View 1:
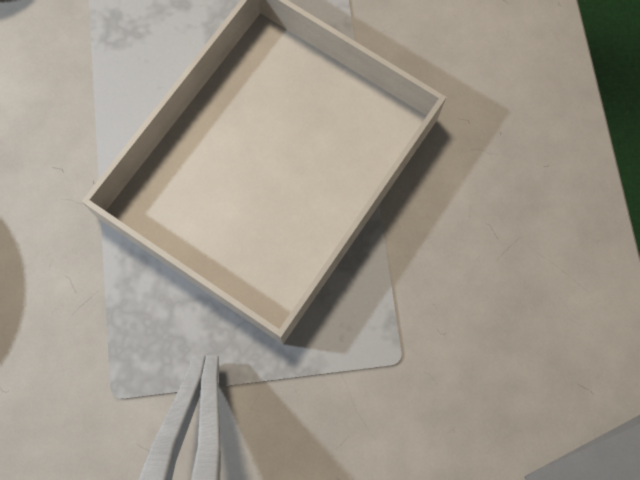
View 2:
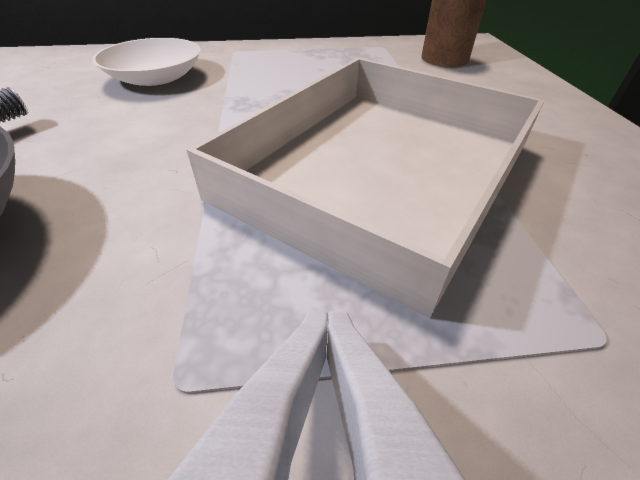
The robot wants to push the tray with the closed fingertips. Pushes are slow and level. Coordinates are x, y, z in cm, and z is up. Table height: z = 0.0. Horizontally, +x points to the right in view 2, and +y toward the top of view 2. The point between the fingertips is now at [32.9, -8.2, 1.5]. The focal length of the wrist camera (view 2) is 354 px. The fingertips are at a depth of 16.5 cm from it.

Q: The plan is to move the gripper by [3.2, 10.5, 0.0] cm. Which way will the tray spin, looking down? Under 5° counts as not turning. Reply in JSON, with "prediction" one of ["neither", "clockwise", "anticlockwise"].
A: {"prediction": "neither"}
